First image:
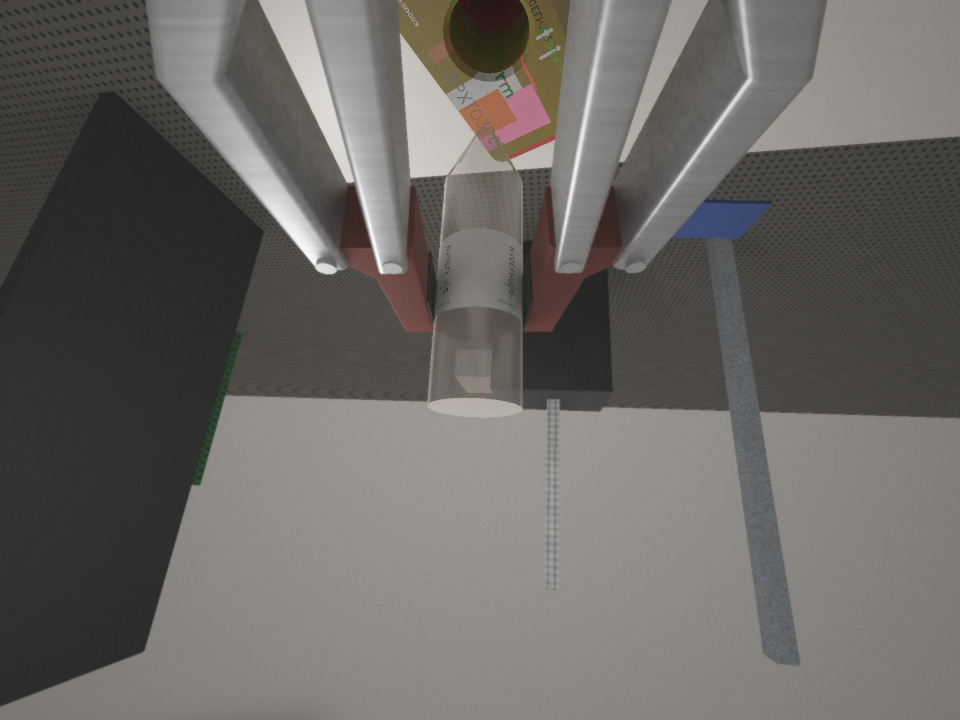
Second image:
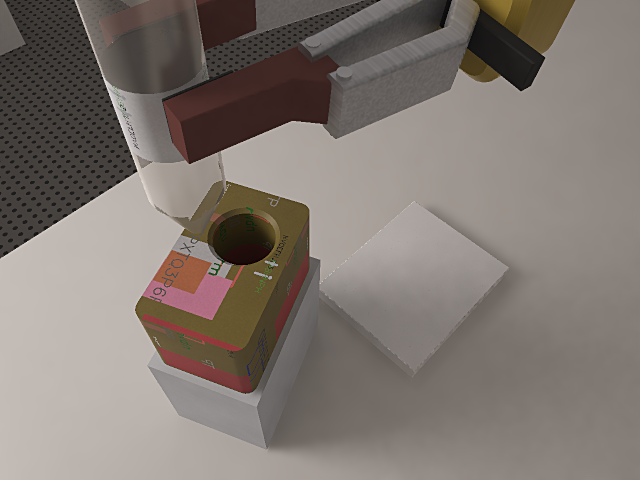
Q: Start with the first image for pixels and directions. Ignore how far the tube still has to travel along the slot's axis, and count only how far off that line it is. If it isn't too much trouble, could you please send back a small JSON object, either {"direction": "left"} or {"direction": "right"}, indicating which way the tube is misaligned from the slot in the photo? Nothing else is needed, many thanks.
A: {"direction": "right"}

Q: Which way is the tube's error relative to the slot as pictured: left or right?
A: Right

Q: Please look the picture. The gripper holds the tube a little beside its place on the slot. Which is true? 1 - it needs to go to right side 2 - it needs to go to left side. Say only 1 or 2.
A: 2

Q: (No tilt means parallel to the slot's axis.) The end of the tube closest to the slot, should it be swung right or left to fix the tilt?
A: It should be swung right.

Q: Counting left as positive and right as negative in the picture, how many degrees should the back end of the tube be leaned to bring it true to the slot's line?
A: 2°

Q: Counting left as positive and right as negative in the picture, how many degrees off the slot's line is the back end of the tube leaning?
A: -2°

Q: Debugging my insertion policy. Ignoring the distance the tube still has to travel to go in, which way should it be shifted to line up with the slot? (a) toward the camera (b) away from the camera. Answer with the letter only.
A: a

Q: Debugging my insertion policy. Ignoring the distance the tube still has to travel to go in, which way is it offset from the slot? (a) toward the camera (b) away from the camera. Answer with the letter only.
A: b
